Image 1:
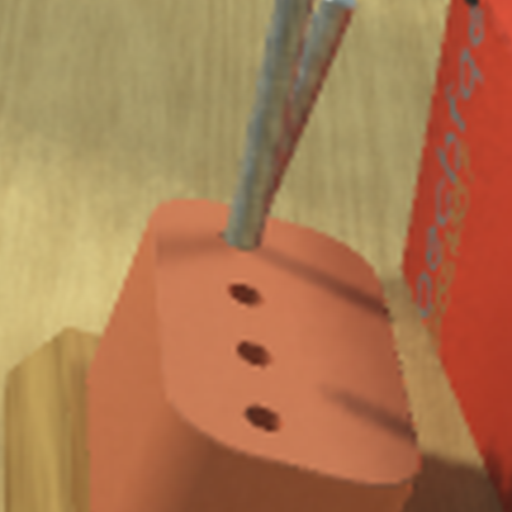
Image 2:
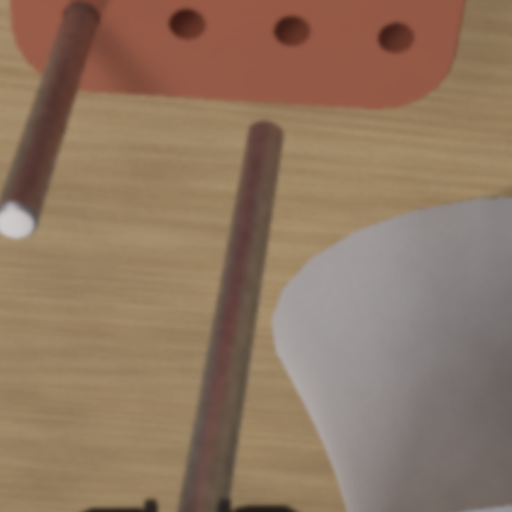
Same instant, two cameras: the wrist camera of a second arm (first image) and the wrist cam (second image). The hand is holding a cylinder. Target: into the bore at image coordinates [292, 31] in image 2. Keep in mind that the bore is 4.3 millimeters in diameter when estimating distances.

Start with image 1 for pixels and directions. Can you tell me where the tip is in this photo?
(242, 243)

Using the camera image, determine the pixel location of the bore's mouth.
(254, 354)

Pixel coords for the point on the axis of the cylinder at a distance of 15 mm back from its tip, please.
(269, 115)

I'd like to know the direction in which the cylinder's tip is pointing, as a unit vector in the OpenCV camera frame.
[-0.14, 0.89, 0.43]

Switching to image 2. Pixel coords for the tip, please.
(266, 131)

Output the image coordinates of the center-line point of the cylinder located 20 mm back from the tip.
(239, 290)

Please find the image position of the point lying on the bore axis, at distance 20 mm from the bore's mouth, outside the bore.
(290, 144)

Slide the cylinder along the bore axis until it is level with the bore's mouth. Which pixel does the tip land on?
(269, 68)

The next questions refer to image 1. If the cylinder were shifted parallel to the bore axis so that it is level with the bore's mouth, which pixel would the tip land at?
(205, 329)

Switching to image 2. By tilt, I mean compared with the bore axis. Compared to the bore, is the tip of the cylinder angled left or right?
Right.

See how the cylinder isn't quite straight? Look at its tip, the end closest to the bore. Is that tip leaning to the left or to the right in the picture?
Right

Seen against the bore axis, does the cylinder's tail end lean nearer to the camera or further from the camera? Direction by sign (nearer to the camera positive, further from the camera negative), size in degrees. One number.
-8.5

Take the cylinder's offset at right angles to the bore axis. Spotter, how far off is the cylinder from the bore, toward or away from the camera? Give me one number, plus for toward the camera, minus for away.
-5.4 mm

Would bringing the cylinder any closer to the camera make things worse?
No

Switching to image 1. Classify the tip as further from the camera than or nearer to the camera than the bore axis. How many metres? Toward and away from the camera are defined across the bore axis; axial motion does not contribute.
0.0007 m further

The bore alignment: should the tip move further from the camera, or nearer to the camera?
Nearer
